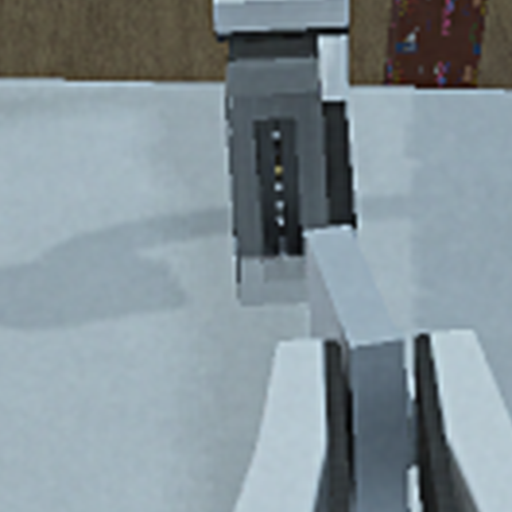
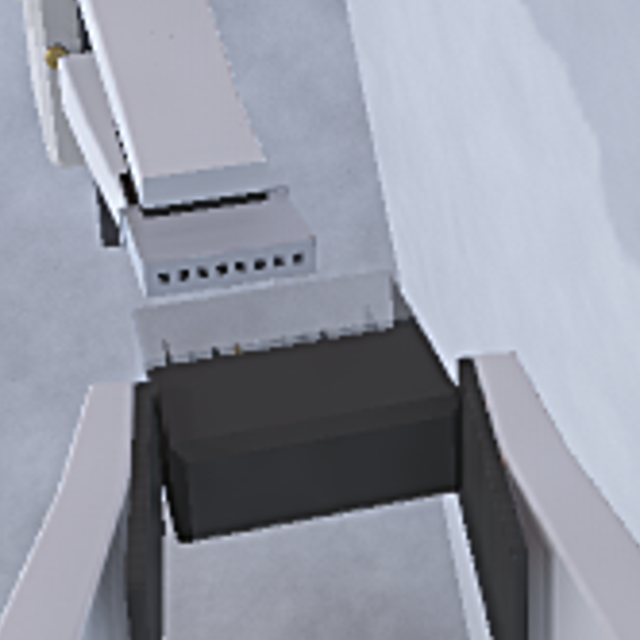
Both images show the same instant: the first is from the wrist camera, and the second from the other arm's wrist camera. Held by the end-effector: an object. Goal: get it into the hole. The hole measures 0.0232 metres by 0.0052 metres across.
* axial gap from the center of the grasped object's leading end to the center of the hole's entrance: 27 mm
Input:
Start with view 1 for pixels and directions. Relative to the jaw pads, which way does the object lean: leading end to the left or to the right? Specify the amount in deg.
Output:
left, 10°
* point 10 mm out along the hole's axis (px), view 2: (248, 292)
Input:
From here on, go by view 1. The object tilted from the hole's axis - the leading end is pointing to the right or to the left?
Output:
left
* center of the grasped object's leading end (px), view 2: (231, 268)
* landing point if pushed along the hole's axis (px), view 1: (324, 204)
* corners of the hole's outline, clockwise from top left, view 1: (253, 119), (295, 117), (304, 280), (264, 282)
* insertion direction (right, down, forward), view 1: [-0.07, -0.36, 0.93]
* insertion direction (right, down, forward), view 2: [0.25, 0.37, -0.89]
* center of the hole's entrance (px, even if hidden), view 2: (266, 334)
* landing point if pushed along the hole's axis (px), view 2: (274, 376)
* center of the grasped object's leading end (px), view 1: (331, 315)
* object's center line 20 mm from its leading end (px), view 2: (208, 224)
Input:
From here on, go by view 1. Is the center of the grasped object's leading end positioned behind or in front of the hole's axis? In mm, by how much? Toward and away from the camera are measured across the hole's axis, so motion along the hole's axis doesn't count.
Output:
behind, 1 mm
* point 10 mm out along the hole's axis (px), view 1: (279, 240)
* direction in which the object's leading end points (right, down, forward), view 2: [0.23, 0.21, -0.95]
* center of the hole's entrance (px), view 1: (279, 201)
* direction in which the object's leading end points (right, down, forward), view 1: [-0.24, -0.36, 0.90]
